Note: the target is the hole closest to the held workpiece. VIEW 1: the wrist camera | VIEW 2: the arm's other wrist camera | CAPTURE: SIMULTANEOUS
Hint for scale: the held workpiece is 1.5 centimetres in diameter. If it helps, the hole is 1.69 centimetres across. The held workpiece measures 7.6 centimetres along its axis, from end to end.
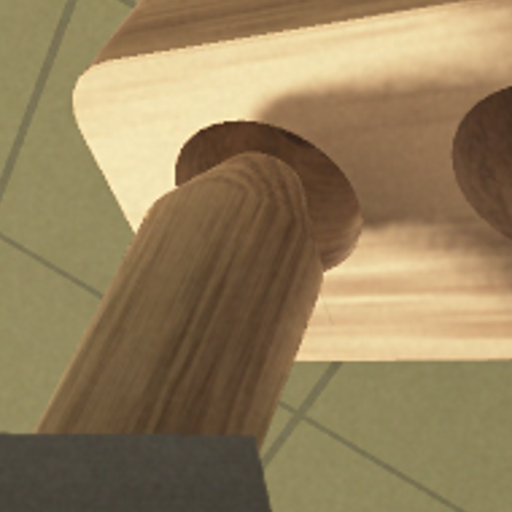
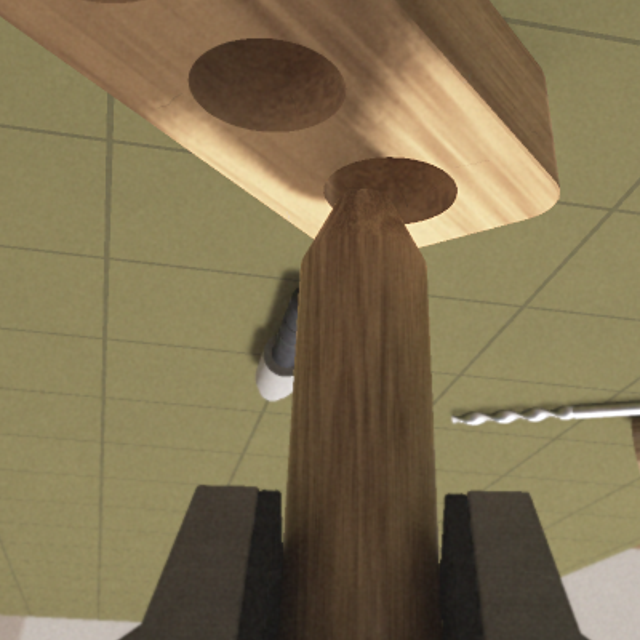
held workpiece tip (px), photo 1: (262, 184)
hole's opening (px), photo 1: (265, 200)
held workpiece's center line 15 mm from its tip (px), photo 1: (206, 309)
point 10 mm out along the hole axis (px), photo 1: (222, 276)
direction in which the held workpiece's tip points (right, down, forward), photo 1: [0.40, -0.60, 0.69]
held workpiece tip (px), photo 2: (364, 204)
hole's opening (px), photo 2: (390, 193)
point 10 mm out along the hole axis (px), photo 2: (390, 266)
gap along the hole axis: 1.7 mm
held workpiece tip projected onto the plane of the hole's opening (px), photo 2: (364, 193)
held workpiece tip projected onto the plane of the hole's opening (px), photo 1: (269, 172)

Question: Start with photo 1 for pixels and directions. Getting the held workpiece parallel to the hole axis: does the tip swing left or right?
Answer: right

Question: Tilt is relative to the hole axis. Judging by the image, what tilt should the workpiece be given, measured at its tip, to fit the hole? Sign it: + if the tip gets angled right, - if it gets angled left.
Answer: 4.3°

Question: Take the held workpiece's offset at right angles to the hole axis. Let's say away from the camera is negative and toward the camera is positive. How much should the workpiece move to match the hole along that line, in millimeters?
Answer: -3.1 mm

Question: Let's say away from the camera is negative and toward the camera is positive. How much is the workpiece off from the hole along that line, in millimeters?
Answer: +3.1 mm
